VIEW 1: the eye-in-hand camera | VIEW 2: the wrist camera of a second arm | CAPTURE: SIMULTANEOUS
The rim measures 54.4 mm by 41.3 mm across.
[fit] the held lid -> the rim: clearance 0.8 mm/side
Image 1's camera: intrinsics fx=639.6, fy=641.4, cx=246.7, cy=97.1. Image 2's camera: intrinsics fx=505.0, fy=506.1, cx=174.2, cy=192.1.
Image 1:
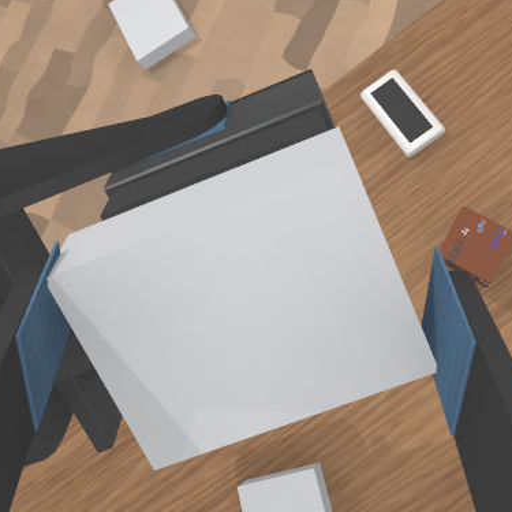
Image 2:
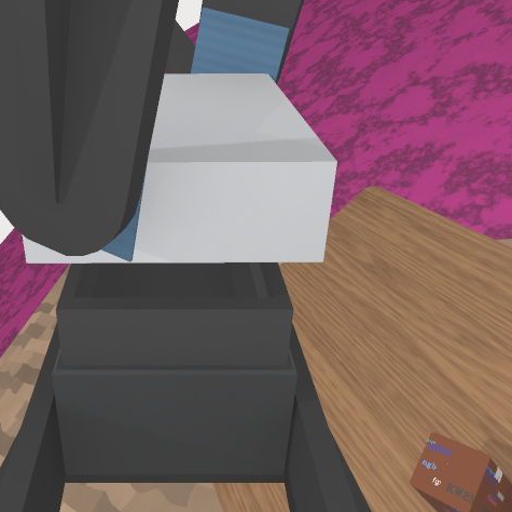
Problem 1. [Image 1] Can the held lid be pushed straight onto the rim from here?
Yes. It's lined up and straight, so guide it straight on.
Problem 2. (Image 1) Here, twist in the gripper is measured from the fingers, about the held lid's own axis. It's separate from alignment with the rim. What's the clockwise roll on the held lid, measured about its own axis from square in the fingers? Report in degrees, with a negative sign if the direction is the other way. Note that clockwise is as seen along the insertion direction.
-24
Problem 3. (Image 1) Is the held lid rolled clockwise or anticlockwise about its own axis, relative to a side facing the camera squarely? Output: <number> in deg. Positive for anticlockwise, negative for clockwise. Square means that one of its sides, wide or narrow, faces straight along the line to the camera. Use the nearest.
+24
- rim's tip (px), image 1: x=246, y=249
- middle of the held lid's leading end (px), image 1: x=246, y=276
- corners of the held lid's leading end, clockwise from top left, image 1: x=69, y=233, x=338, y=126, x=416, y=316, x=165, y=407
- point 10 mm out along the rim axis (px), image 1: x=246, y=273
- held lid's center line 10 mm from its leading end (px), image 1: x=245, y=303
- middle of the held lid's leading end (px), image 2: x=174, y=185
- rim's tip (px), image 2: x=174, y=231
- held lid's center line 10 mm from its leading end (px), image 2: x=174, y=141
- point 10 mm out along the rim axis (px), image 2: x=174, y=190
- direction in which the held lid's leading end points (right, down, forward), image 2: [0.00, 0.91, 0.42]
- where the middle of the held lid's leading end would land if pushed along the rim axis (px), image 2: x=174, y=231
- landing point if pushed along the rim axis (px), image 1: x=246, y=249
